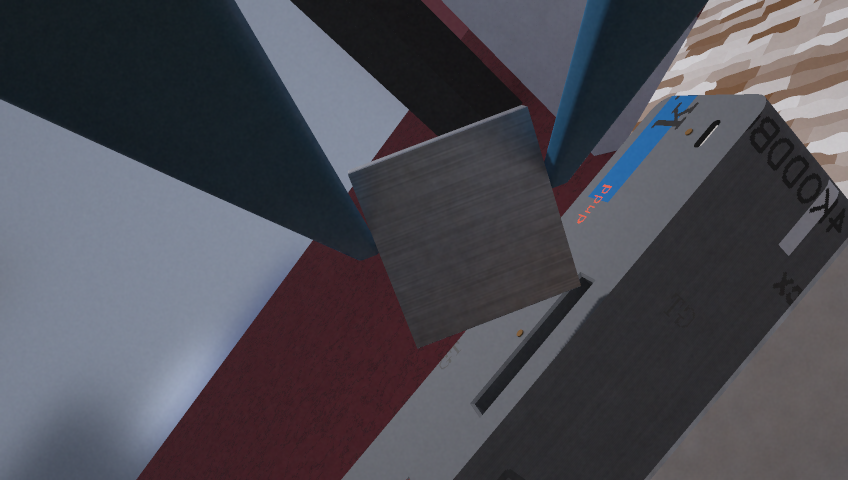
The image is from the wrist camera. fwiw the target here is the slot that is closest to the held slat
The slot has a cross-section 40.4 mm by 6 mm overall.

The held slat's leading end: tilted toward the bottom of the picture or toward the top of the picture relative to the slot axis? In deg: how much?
down, 28 degrees

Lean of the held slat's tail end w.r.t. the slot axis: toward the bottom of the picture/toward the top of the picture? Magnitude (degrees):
up, 28 degrees

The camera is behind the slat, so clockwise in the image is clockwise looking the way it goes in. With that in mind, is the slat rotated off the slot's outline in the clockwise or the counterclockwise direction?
It's rotated off in the clockwise direction.

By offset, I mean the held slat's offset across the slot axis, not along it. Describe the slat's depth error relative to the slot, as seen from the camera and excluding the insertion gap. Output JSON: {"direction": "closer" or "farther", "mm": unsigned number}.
{"direction": "closer", "mm": 5.7}

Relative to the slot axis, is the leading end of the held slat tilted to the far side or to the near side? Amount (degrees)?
far side, 1 degree

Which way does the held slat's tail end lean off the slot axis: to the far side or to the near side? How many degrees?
near side, 1 degree

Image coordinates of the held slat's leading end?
(497, 314)

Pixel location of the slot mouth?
(531, 343)

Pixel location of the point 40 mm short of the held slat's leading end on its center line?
(438, 144)

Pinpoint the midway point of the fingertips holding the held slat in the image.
(460, 214)

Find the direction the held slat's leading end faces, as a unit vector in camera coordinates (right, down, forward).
[0.33, 0.90, 0.29]

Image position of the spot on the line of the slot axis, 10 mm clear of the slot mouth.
(502, 319)

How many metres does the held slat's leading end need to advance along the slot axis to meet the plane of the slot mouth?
0.0149 m

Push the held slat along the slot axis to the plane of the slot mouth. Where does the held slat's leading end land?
(542, 351)

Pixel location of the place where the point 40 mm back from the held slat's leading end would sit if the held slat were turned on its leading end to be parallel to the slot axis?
(360, 200)

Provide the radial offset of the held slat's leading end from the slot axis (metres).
0.0057 m
